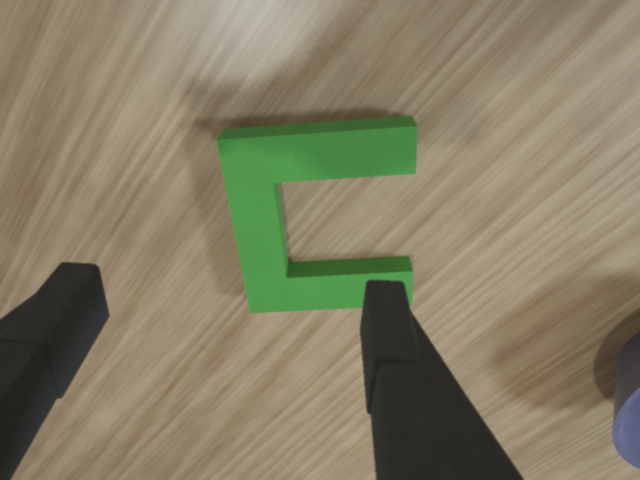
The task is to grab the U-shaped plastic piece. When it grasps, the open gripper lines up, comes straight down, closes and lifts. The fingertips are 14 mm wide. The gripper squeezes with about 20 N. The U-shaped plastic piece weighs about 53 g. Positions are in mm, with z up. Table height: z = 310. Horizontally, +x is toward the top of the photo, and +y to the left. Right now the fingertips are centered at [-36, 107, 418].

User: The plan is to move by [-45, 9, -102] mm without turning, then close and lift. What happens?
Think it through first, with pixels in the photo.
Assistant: Open fingertips: [192, 234] and [326, 242]
Their height above the table: 5 mm
Way in: clear.
The fingers overlap it by 8 mm from their tips.
Width at the pads: 22 mm
Once gripped, the pads press on it head-on.
Weight: about 53 g
Center of mass: [308, 224], 25 mm horizontally from the middle of where it's gripped
The pads can hold that.
Answer: It's held firmly, and lifts cleanly.
